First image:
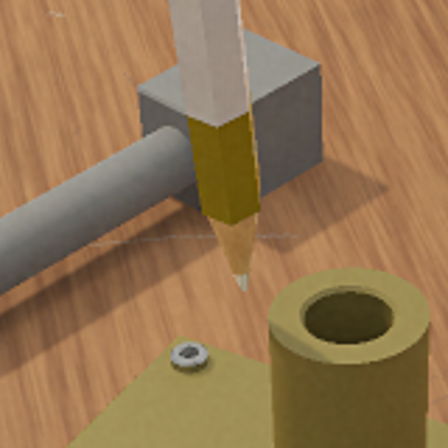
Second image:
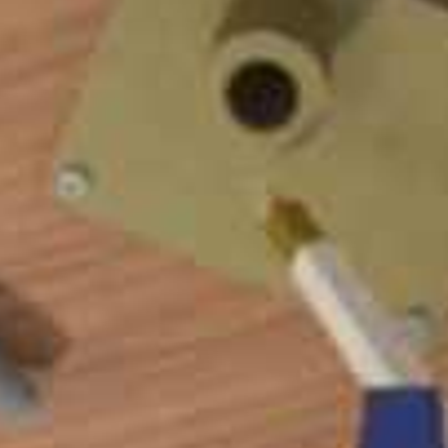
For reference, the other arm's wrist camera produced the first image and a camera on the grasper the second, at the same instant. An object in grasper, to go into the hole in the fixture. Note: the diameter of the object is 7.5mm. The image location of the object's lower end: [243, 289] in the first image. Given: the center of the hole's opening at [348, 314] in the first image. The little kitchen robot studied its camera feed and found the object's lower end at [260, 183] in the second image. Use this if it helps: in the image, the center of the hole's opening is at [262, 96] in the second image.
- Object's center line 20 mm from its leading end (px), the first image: [228, 175]
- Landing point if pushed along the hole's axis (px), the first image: [244, 308]

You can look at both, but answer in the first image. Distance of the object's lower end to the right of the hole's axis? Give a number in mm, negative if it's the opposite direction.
-12.3

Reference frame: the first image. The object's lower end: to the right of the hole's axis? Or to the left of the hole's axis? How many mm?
Left, 12.3 mm
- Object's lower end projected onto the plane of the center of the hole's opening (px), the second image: [261, 176]
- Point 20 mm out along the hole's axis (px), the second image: [251, 141]

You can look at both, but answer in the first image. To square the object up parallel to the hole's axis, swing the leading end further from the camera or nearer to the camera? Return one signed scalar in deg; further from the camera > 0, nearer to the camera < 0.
-18

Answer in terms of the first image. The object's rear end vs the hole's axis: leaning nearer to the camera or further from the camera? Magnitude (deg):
Nearer, 18 deg

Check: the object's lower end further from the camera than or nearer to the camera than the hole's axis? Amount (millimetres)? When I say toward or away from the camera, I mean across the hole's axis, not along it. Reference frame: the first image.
Further, 2.0 mm
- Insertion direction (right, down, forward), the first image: [0.05, 0.67, 0.74]
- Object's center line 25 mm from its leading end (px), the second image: [304, 246]

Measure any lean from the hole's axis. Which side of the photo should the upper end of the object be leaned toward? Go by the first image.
The right.

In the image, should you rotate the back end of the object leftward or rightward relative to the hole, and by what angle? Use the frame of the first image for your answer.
Rightward, 2°
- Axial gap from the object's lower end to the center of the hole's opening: 2.8 mm
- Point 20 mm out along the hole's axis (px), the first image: [347, 164]

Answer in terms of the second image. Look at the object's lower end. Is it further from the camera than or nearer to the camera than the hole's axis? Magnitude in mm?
Further, 12.2 mm
